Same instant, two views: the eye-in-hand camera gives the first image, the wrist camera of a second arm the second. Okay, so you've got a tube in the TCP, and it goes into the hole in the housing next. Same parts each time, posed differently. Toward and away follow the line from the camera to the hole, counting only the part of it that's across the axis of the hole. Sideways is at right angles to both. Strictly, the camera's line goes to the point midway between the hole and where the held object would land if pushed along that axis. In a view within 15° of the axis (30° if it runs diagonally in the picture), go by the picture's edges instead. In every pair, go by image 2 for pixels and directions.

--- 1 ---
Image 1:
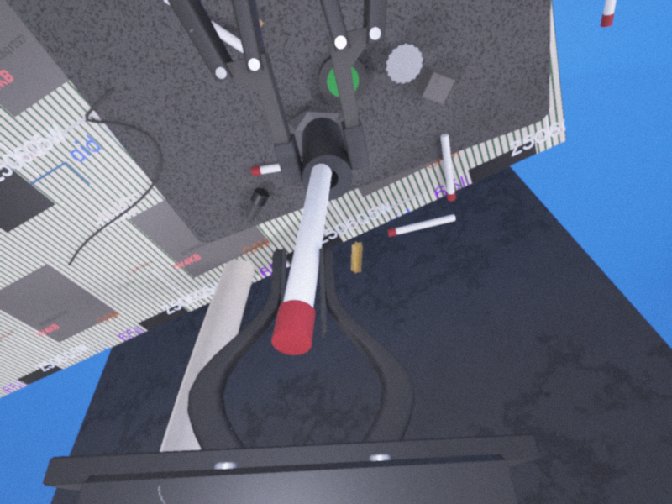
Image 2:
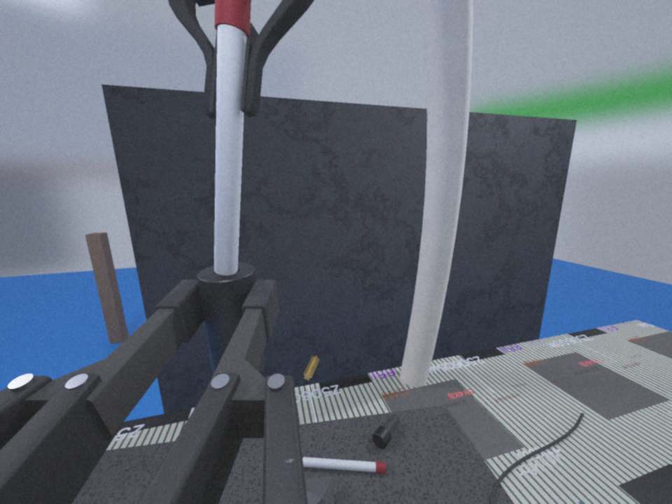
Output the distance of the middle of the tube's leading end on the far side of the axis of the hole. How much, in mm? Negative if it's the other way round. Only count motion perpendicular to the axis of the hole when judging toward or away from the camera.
-5.6
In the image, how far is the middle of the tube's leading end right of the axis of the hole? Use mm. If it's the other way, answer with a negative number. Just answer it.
-0.6
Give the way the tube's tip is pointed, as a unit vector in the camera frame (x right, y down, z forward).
[-0.14, 0.96, 0.26]

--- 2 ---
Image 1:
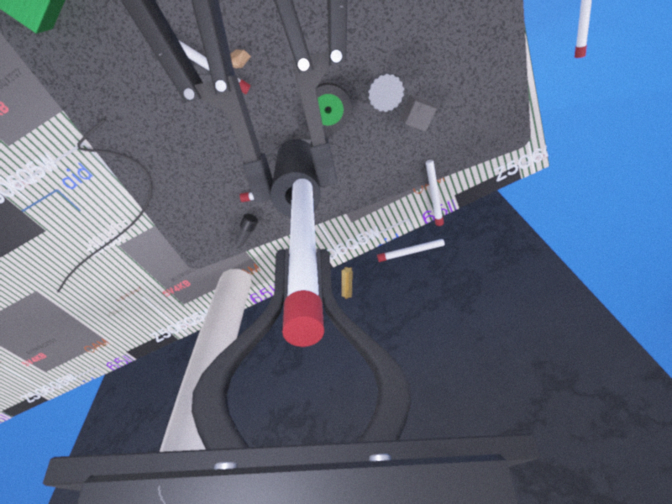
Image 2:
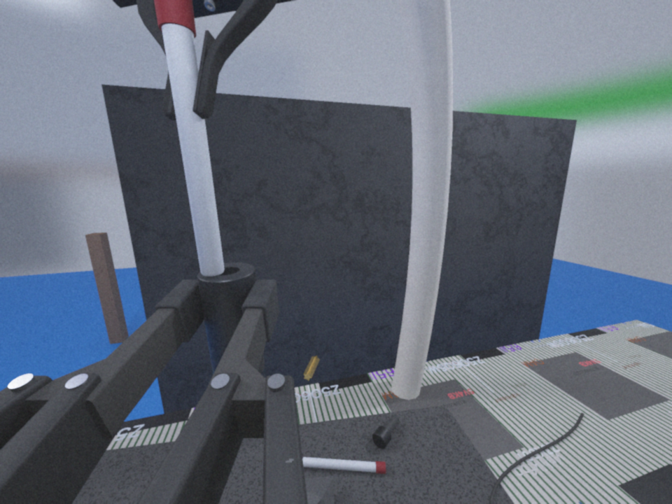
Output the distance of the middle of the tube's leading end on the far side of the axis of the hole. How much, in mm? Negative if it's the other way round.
-1.8
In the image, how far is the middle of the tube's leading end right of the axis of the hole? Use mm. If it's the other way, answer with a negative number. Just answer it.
-5.9
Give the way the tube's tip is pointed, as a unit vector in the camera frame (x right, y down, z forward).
[0.00, 0.96, 0.29]
